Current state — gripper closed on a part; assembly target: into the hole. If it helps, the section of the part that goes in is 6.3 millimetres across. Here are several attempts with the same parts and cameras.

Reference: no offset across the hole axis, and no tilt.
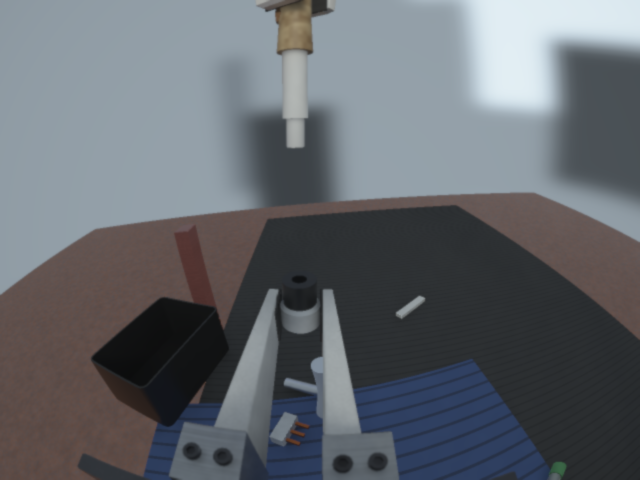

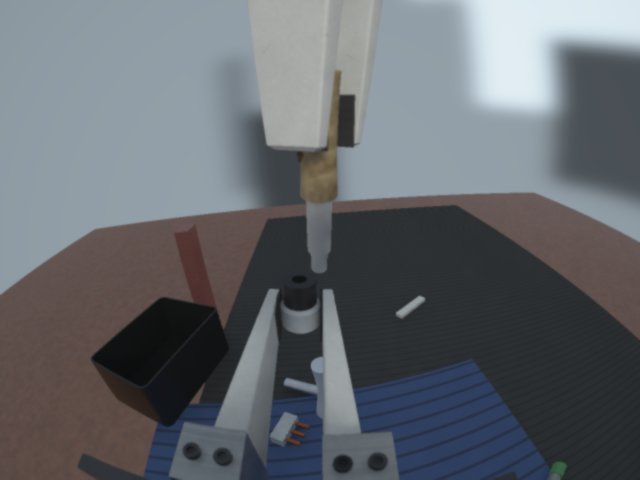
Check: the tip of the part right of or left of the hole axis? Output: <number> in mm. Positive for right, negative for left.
8.4
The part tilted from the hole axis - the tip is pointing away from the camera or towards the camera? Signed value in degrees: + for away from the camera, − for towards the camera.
15
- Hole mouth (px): (299, 279)
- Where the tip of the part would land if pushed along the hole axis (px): (319, 279)

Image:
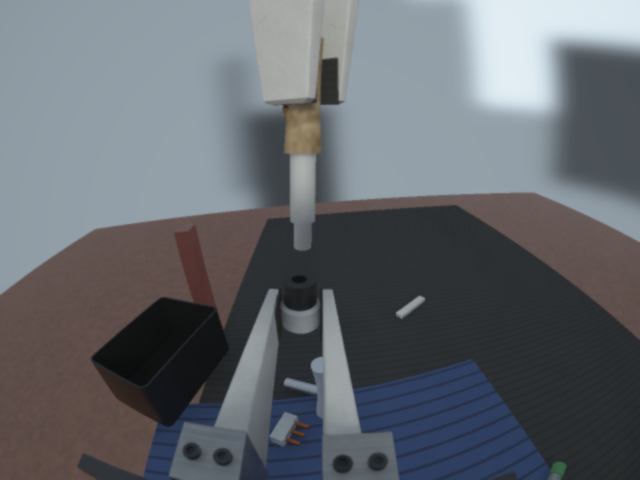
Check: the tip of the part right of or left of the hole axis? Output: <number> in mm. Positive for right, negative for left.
1.8
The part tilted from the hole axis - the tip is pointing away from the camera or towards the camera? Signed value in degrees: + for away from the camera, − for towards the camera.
-3
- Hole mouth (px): (299, 279)
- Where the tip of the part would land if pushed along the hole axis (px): (303, 287)

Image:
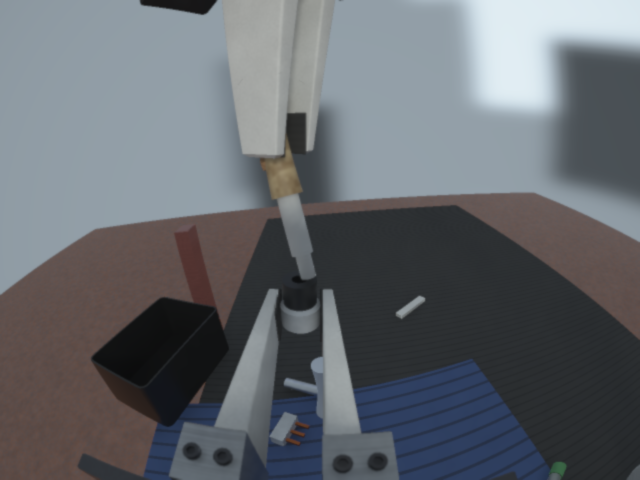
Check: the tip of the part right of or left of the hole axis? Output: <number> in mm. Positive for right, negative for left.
4.0
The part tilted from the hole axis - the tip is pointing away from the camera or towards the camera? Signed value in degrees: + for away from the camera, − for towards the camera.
-13
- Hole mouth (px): (299, 279)
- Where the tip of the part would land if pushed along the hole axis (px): (308, 279)

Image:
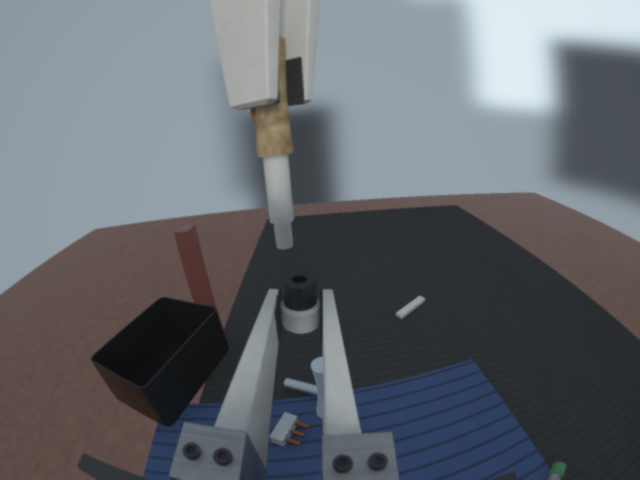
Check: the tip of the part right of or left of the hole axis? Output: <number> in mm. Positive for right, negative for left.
-5.1
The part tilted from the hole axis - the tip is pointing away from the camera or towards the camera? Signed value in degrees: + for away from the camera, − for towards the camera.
-1
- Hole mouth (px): (299, 279)
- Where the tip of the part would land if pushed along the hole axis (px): (287, 284)

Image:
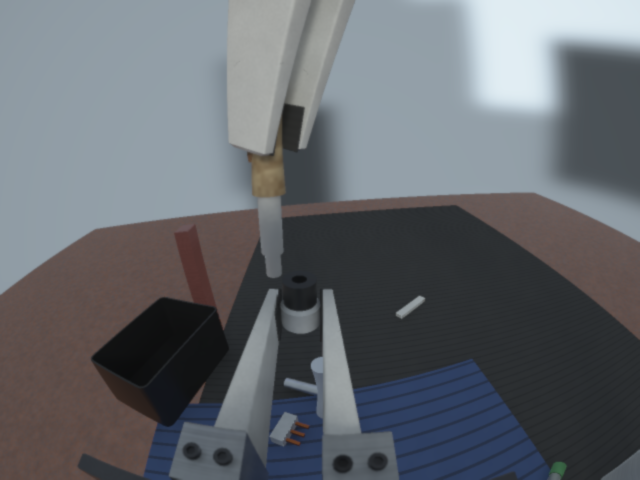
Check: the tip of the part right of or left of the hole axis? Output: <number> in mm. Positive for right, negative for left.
-10.4
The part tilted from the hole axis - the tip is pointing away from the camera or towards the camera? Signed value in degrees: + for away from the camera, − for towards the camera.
0
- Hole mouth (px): (299, 279)
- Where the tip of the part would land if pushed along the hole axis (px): (274, 278)

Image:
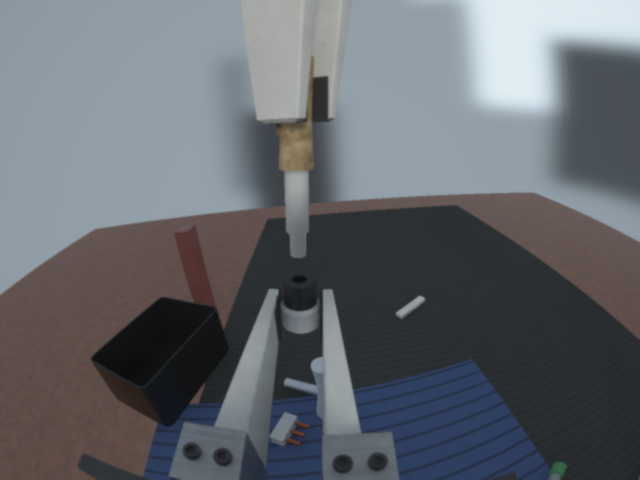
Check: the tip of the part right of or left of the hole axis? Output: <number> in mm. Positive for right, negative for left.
0.0
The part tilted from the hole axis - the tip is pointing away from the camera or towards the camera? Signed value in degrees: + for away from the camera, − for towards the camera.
0
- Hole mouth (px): (299, 279)
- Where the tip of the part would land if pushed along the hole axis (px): (299, 279)

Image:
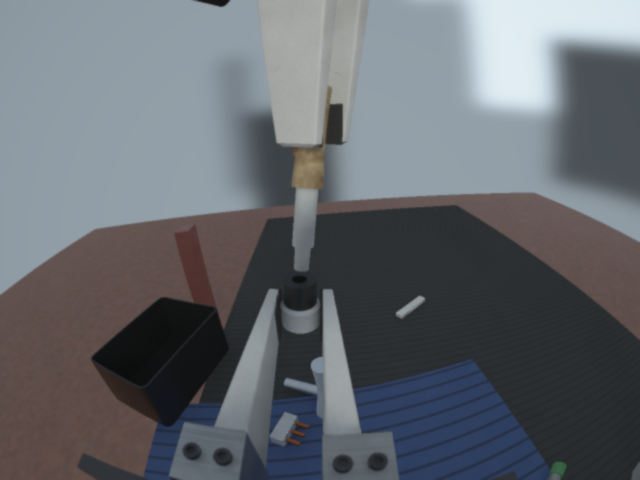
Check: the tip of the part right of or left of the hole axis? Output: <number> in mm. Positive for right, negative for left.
1.0
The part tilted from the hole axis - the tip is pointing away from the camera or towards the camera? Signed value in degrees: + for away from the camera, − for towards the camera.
-7
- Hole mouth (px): (299, 279)
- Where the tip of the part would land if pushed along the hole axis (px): (301, 274)
